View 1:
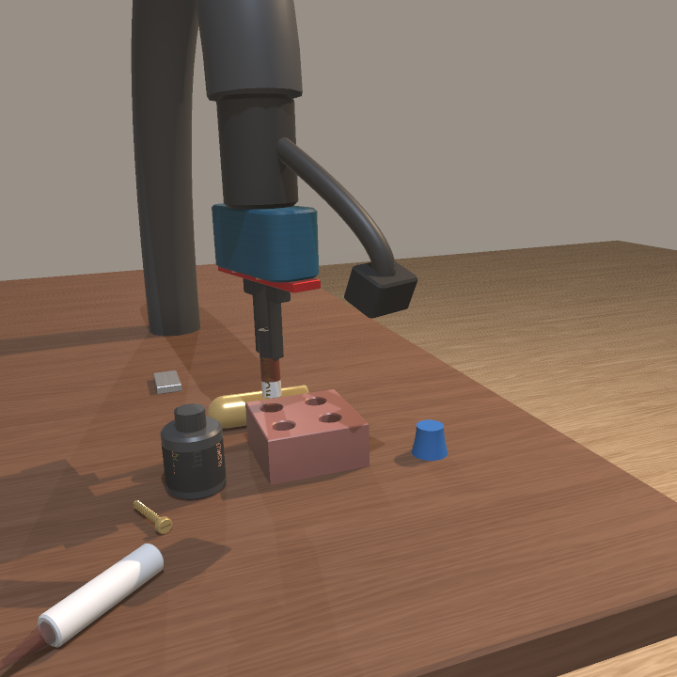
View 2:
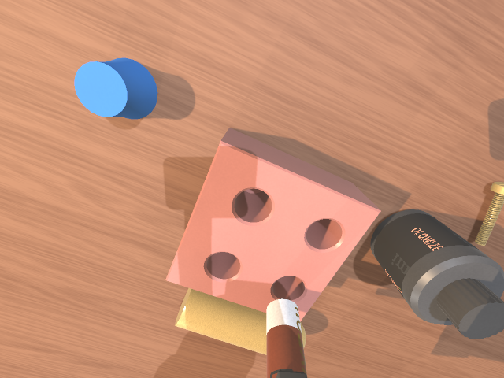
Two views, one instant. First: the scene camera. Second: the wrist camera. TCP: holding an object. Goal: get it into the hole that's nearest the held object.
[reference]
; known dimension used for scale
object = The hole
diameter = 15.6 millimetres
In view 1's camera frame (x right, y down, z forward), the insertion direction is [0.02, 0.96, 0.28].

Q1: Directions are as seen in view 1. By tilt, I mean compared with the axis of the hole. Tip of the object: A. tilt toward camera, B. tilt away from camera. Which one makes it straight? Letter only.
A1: B
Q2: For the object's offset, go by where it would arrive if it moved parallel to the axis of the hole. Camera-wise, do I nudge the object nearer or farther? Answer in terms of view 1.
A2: nearer
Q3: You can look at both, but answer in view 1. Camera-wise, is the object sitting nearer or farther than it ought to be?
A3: farther
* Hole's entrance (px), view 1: (271, 407)
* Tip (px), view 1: (272, 395)
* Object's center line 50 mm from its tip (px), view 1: (267, 329)
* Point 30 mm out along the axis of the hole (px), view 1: (269, 369)
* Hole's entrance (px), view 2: (288, 290)
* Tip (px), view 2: (282, 309)
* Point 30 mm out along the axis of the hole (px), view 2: (299, 355)
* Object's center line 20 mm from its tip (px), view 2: (285, 356)
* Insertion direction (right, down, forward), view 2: [-0.01, -0.38, 0.93]
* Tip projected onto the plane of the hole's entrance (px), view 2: (280, 295)
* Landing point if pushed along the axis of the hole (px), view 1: (272, 405)
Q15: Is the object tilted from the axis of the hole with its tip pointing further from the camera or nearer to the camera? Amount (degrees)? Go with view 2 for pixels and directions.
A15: Nearer, 4°
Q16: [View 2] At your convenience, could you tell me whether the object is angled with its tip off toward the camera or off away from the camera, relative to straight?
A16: Toward
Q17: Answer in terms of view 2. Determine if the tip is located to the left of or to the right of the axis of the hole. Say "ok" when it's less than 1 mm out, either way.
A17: Left
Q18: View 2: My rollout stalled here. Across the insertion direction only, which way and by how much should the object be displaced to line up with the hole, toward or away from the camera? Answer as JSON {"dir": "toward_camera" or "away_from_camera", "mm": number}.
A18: {"dir": "toward_camera", "mm": 2.9}
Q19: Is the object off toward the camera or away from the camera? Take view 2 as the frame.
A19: away from the camera
